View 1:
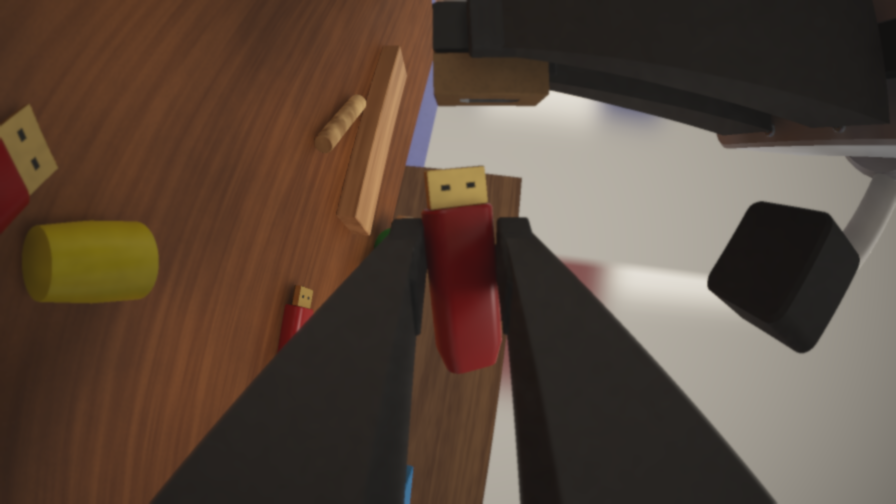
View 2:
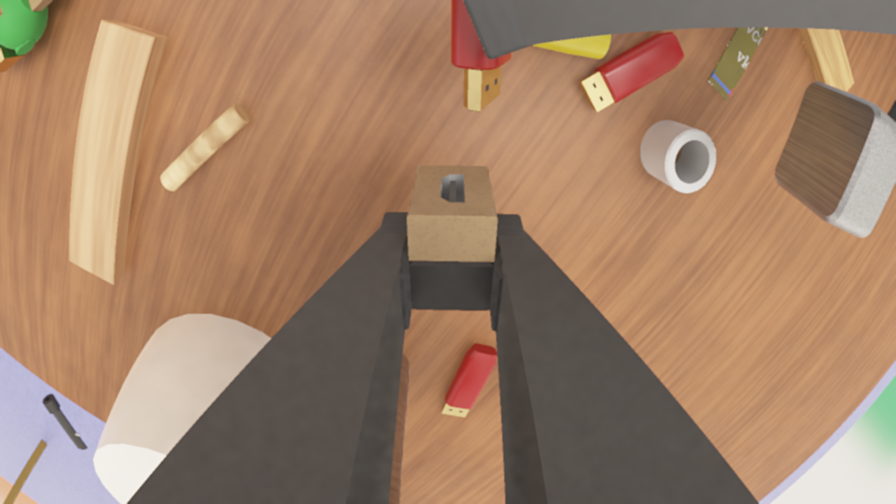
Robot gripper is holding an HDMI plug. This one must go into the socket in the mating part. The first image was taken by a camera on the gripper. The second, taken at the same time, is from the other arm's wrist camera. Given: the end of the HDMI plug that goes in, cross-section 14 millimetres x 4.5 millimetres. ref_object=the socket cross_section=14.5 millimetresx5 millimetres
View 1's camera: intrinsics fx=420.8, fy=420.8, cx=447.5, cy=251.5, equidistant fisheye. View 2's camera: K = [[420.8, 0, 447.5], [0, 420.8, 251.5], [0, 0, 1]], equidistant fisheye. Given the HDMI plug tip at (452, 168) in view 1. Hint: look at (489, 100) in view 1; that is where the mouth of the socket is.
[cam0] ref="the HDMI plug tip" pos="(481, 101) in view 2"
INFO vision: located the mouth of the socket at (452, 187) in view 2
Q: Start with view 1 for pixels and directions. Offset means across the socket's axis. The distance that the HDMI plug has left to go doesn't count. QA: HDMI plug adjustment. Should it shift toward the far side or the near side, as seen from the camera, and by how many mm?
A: Far side, 6 mm
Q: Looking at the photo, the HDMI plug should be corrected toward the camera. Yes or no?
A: No
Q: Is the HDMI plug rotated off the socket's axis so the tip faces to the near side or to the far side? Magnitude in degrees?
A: near side, 0.6°
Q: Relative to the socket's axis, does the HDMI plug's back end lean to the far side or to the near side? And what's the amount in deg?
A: far side, 0.6°
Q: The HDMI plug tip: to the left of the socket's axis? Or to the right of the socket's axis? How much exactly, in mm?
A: left, 9 mm
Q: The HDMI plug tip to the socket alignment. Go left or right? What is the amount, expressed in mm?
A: right, 9 mm
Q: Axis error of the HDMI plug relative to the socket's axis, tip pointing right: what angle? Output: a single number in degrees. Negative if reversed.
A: -4.6
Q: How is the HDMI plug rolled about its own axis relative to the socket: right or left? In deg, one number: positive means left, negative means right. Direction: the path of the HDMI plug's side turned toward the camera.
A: -22.2
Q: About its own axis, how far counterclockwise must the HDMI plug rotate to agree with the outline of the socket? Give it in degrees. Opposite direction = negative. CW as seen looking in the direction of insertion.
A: 22.2
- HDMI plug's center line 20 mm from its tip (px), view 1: (460, 252)
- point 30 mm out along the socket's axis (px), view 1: (490, 221)
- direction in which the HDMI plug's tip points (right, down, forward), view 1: [-0.10, -0.98, -0.19]
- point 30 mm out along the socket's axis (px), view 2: (454, 45)
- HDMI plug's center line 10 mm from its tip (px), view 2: (482, 57)
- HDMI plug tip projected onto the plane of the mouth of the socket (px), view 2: (478, 171)
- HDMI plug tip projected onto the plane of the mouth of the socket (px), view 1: (451, 96)
